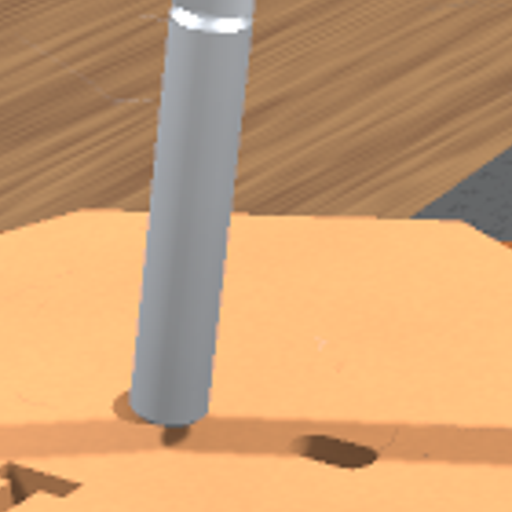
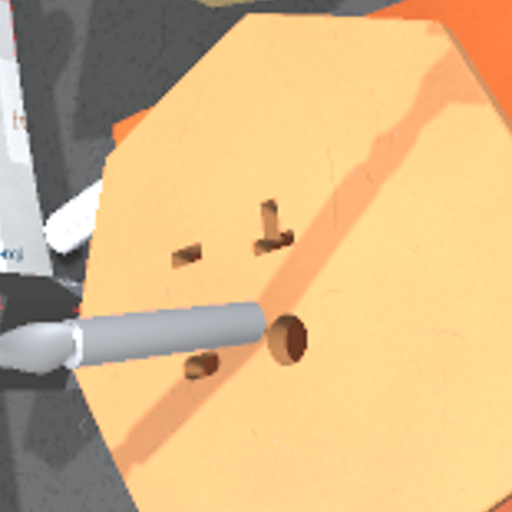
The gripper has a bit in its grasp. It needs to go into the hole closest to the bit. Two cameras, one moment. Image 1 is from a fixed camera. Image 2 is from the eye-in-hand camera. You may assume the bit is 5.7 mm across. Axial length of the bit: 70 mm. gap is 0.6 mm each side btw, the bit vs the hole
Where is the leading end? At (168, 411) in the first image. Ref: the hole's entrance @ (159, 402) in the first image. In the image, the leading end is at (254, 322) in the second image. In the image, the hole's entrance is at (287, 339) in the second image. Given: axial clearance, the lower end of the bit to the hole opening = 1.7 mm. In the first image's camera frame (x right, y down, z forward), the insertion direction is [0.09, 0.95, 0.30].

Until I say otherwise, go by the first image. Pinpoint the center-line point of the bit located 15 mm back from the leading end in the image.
(188, 223)

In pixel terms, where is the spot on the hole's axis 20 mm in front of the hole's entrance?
(131, 148)

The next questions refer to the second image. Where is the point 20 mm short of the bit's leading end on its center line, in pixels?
(140, 335)

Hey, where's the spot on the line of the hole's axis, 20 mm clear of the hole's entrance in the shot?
(193, 335)

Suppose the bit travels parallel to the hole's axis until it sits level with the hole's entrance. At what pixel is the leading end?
(261, 322)

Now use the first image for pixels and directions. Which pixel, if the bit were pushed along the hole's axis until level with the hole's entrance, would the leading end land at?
(170, 432)

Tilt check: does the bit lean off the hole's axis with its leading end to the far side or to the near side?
Far side

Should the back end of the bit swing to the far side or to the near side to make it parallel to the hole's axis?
Far side

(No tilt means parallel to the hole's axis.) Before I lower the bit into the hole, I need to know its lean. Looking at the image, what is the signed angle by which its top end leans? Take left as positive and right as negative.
-11°

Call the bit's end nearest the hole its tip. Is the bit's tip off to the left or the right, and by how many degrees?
The left, 11°

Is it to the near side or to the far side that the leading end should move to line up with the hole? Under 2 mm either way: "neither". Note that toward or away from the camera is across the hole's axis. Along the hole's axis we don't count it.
Far side

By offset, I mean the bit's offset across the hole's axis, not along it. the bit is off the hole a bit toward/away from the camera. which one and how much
toward, 5.1 mm

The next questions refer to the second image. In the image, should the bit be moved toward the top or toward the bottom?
Bottom

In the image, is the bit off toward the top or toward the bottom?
Top

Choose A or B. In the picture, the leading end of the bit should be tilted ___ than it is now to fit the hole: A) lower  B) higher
A

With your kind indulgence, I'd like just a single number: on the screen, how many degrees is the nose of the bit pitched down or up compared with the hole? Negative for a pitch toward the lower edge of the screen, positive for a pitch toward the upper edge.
+7°
